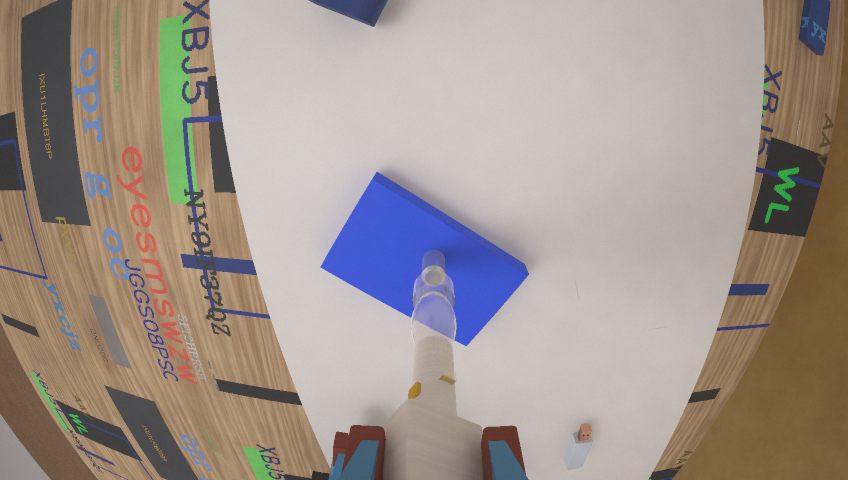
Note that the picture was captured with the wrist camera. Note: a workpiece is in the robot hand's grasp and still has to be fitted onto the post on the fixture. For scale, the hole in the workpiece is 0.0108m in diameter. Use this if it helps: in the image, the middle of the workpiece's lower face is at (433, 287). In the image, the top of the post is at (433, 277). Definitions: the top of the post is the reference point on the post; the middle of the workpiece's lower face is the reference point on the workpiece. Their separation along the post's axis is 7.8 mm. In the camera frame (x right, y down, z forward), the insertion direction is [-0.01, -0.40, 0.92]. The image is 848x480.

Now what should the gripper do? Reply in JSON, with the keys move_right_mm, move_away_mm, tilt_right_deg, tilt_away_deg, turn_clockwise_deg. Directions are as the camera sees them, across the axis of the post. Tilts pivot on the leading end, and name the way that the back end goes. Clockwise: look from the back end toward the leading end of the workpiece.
{"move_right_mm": -0.1, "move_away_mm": 0.0, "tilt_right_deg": 0, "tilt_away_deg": 0, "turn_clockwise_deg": 0}
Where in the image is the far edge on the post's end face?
(433, 285)
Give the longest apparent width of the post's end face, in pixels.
17 px
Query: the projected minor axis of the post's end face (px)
15 px
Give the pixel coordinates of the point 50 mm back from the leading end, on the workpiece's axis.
(433, 370)
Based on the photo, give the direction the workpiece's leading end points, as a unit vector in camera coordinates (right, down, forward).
[-0.01, -0.40, 0.92]
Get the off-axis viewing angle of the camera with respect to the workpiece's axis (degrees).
31 degrees
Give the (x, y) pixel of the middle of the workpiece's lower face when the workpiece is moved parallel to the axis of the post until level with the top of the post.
(433, 277)
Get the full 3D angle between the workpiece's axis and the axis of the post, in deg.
0 degrees
